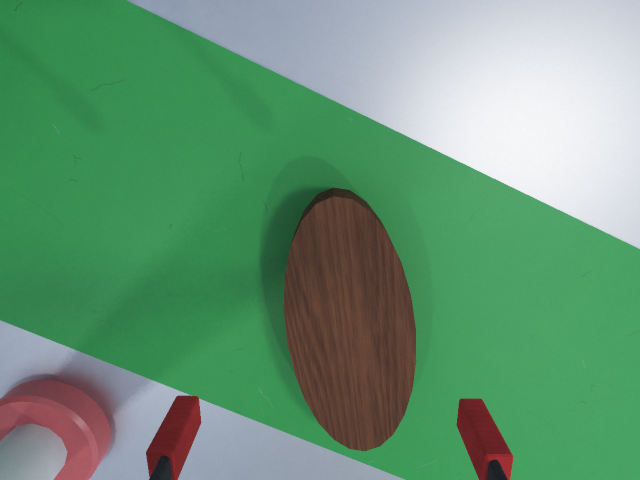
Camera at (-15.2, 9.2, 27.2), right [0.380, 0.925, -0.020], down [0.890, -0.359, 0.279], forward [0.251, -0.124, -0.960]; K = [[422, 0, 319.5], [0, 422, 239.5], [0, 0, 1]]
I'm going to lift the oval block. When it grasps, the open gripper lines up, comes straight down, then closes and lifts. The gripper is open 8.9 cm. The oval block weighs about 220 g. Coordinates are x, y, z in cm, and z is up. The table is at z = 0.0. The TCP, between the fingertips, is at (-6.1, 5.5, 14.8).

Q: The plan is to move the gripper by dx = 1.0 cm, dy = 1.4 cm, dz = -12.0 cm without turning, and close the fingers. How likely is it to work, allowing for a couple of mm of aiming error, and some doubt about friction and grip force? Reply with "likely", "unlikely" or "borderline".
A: borderline

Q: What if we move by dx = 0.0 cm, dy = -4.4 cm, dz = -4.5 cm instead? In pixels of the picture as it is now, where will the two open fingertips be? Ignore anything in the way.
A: (144, 374) and (336, 376)

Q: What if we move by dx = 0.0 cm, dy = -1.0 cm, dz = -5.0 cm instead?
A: (211, 345) and (404, 347)
